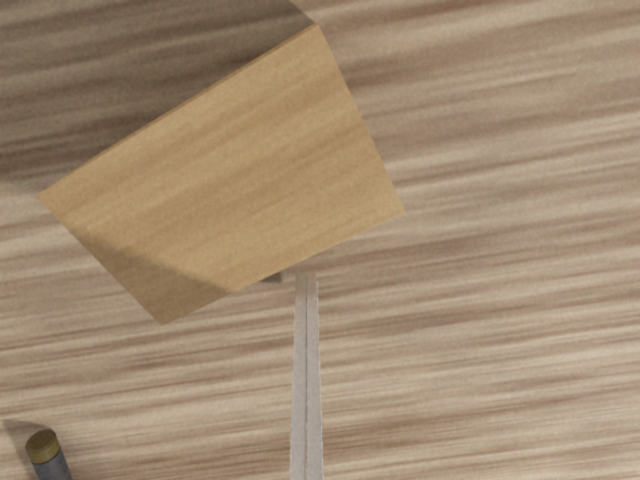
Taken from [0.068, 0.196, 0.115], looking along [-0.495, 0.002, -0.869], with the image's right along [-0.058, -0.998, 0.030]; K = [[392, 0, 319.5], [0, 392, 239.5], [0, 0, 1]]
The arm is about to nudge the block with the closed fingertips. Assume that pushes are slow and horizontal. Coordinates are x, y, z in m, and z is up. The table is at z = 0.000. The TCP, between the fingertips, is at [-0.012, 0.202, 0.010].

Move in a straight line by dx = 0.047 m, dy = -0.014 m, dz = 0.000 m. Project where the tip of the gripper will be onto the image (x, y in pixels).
[345, 154]

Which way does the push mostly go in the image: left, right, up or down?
up

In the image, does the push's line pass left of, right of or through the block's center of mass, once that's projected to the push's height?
Right of it

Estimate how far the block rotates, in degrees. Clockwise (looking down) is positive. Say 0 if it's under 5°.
-26

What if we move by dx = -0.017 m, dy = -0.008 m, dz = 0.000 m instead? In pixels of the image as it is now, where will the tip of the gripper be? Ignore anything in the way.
[332, 330]

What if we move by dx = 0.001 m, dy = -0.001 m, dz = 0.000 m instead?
[309, 291]

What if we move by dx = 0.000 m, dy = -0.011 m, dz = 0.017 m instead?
[343, 327]
